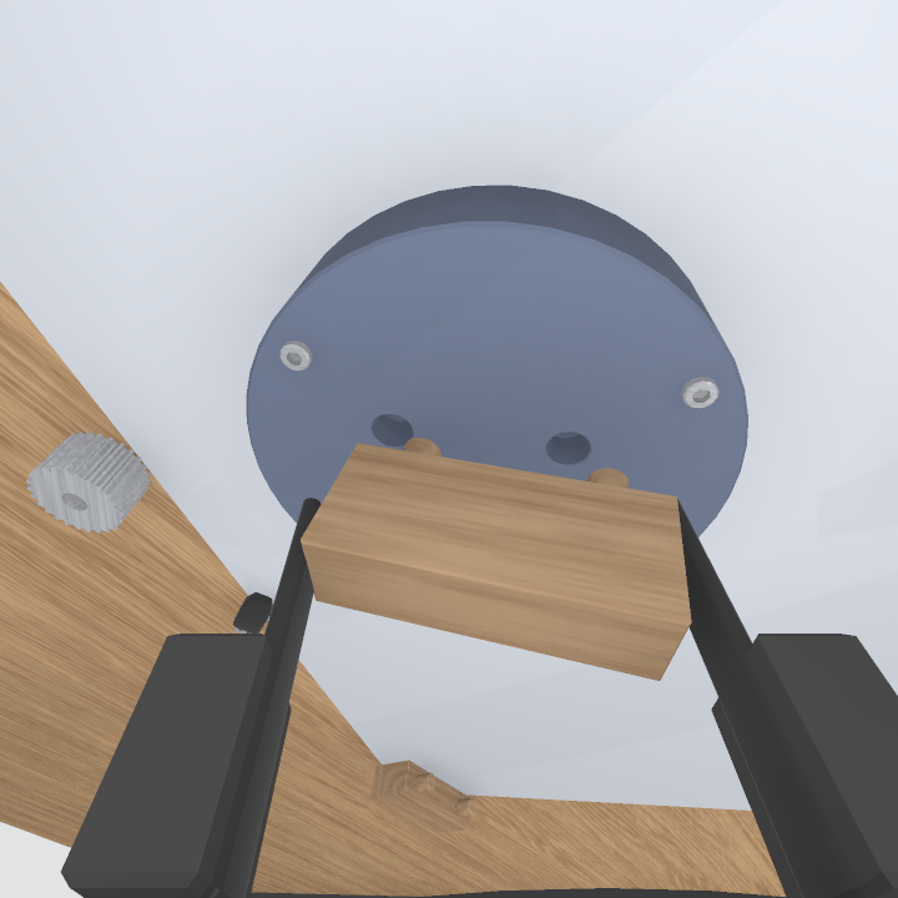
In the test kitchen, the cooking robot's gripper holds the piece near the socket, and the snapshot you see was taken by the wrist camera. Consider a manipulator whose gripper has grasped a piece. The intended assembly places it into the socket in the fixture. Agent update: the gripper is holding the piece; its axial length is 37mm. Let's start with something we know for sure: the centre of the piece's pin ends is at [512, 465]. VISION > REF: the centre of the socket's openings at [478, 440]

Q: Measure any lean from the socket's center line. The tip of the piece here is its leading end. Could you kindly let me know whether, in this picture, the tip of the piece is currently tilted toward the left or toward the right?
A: The tip is tilted toward the right.

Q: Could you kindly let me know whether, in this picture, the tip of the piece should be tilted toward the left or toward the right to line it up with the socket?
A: The tip should be tilted toward the left.

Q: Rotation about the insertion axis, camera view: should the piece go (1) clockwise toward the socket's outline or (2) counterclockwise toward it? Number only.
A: 1

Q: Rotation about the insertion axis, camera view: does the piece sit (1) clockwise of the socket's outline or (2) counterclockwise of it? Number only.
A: 2

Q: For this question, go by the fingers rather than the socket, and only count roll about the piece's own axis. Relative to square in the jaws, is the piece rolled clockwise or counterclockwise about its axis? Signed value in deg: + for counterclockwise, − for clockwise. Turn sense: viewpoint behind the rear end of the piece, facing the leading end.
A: 0

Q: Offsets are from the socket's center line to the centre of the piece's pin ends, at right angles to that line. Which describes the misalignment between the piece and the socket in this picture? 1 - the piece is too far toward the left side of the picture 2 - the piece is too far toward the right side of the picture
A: 2

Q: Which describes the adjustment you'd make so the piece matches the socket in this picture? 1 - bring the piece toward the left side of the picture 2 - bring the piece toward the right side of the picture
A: 1

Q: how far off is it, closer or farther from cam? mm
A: farther, 0.8 mm

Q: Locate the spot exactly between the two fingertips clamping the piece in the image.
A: [489, 516]

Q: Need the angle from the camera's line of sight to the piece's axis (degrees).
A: 42

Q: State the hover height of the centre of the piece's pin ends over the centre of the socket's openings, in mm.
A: 6.6

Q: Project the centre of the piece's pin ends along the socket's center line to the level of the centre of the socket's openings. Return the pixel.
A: [513, 446]
